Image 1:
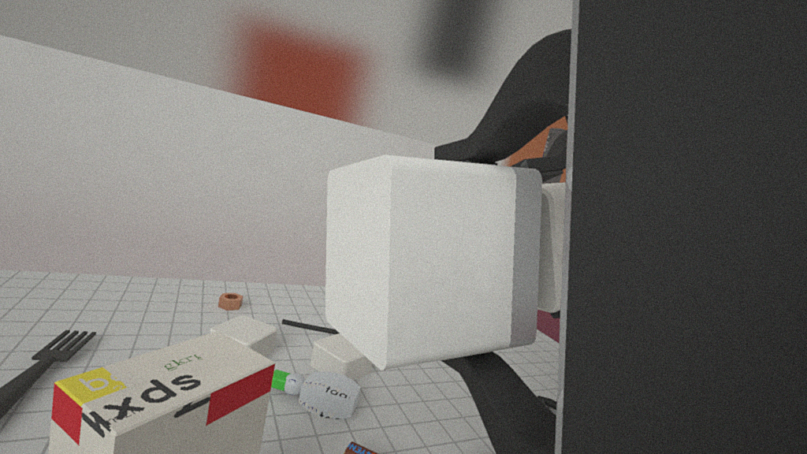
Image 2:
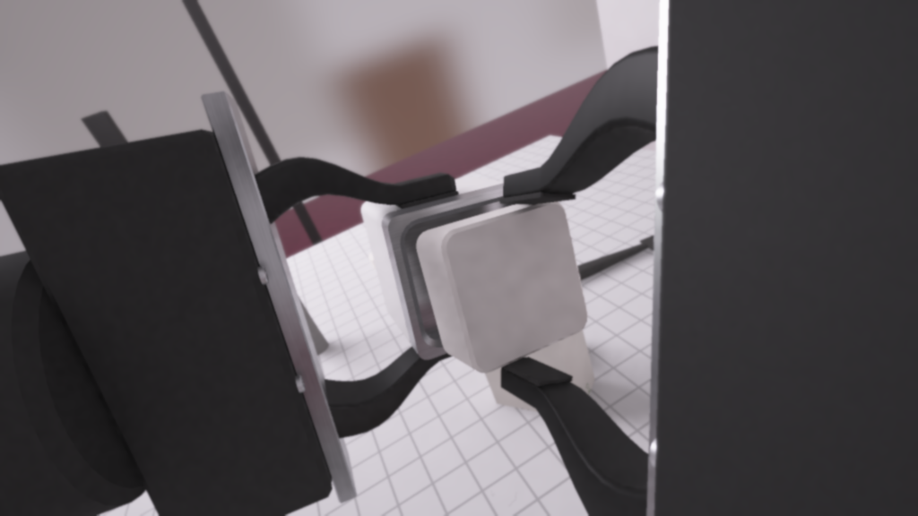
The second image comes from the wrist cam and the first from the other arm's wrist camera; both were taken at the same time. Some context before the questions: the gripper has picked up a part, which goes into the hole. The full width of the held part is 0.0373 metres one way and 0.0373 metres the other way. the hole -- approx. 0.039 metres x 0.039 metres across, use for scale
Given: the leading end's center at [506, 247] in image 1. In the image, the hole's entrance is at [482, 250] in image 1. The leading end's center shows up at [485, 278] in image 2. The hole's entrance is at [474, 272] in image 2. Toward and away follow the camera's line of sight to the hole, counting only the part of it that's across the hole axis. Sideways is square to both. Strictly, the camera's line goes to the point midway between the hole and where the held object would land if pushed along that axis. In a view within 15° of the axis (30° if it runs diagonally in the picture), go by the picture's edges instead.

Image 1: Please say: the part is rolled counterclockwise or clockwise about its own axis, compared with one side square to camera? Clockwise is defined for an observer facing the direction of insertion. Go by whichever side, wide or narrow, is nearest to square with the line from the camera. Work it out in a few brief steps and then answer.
Across its leading end, its midline runs from [501, 193] to [511, 300]
Square to the camera, that would run from [491, 195] to [521, 301]
So it's rolled about 15° counterclockwise
Answer: counterclockwise
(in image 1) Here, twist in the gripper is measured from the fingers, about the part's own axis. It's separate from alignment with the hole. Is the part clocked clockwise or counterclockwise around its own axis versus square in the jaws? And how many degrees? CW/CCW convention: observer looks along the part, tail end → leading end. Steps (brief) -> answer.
Across its leading end, its midline runs from [501, 193] to [511, 300]
Square in the fingers, that would run from [491, 195] to [522, 301]
So it's rolled about 16° counterclockwise
Answer: 16 degrees counterclockwise
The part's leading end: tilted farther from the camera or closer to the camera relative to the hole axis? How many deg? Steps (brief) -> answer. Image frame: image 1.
Leading end at [506, 247]
20 mm back along its center line: [547, 237]
If it were straight, that would be at [551, 246]
The difference has a component of 2.6 px farther from the camera
At about 2.24 px/mm, that's 2.6 / 2.24 = 1.2 mm
Its tail end leans asin(1.2 / 20) = 3° that way, so its leading end points closer to the camera
Answer: 3 degrees closer
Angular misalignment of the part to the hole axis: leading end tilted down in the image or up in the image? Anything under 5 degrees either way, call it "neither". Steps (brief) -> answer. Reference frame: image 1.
Leading end at [506, 247]
20 mm back along its center line: [547, 237]
If it were straight, that would be at [551, 246]
The difference has a component of 9.6 px up in the image
At about 2.88 px/mm, that's 9.6 / 2.88 = 3.3 mm
Its tail end leans asin(3.3 / 20) = 9° that way, so its leading end points down in the image
Answer: down
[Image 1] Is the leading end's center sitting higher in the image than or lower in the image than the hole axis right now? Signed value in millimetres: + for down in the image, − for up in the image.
-0.5
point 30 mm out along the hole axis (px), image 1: [551, 248]
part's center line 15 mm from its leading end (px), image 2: [511, 283]
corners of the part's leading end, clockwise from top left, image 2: [415, 237], [521, 205], [546, 314], [447, 355]
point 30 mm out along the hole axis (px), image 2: [521, 300]
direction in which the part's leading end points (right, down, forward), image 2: [-0.41, -0.04, 0.91]
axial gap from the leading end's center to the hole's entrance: 9.5 mm
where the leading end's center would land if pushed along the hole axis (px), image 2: [473, 270]
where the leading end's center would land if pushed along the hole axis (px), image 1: [483, 248]
